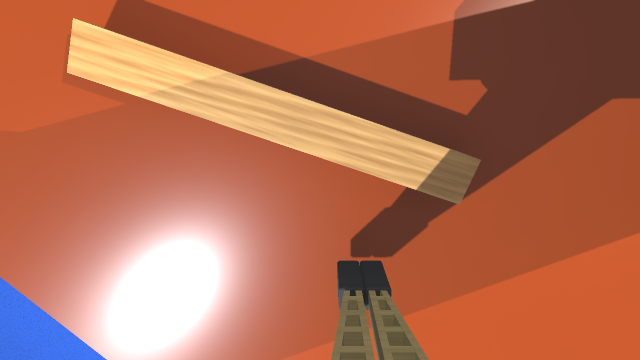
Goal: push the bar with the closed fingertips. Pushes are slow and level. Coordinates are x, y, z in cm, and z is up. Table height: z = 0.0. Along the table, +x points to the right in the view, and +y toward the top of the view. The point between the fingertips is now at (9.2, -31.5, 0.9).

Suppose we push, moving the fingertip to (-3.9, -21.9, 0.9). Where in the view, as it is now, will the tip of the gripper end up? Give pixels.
(30, 45)

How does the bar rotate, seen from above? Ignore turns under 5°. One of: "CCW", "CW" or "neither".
neither

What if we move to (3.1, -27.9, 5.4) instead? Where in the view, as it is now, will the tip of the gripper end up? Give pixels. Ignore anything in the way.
(168, 242)
